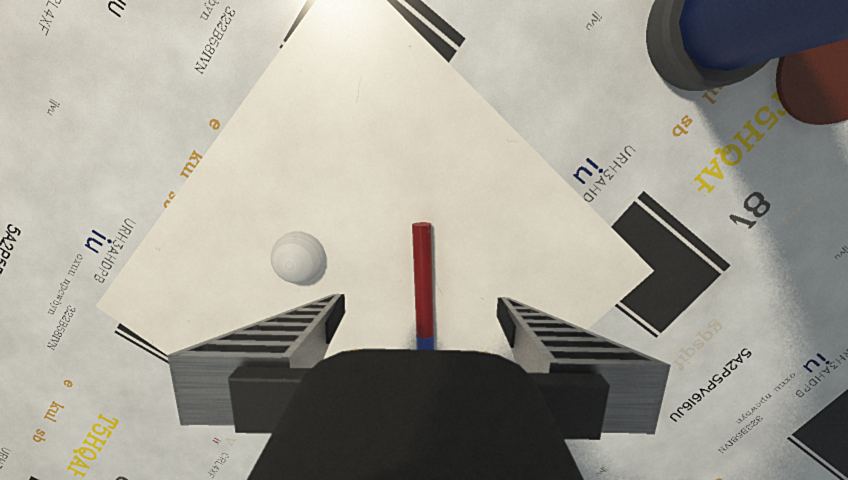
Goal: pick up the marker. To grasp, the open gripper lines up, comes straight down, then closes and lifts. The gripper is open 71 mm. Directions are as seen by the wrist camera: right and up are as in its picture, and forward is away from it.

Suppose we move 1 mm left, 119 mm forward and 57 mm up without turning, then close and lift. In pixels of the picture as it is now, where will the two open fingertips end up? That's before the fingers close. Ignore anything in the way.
(377, 207) and (464, 208)

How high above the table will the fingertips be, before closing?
5 mm

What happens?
The fingers miss it, and close on air.

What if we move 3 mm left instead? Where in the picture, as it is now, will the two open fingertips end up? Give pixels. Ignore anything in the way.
(338, 303) and (489, 306)

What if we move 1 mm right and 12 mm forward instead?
(353, 298) and (494, 301)

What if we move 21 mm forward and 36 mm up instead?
(354, 227) and (488, 230)

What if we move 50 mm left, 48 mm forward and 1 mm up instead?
(281, 287) and (397, 289)

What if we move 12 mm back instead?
(338, 308) and (503, 312)

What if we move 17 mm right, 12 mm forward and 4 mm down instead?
(383, 306) and (524, 308)

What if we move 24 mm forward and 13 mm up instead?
(355, 271) and (487, 274)

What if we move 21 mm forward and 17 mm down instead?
(354, 327) and (488, 329)
